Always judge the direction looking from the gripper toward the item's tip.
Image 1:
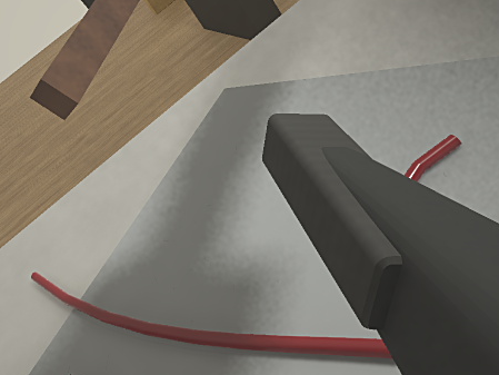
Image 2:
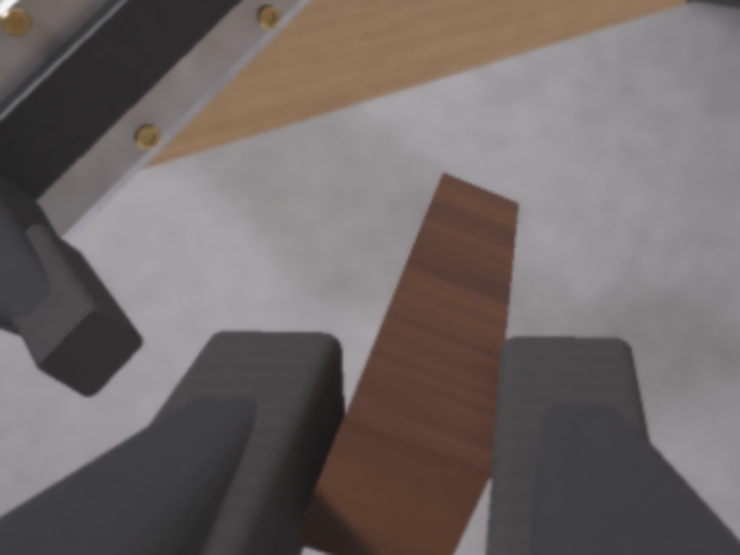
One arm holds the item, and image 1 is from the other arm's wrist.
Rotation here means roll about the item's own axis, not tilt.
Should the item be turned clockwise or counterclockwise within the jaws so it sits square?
counterclockwise
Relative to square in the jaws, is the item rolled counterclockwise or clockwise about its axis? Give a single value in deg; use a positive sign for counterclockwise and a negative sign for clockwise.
-22
